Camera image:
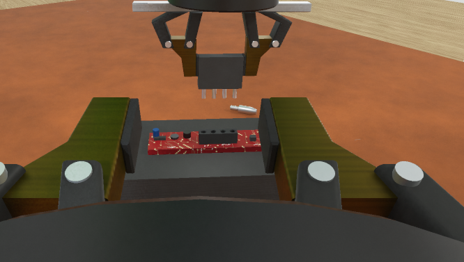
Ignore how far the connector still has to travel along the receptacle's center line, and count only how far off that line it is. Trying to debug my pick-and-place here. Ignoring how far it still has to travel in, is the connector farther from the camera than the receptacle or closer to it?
Closer
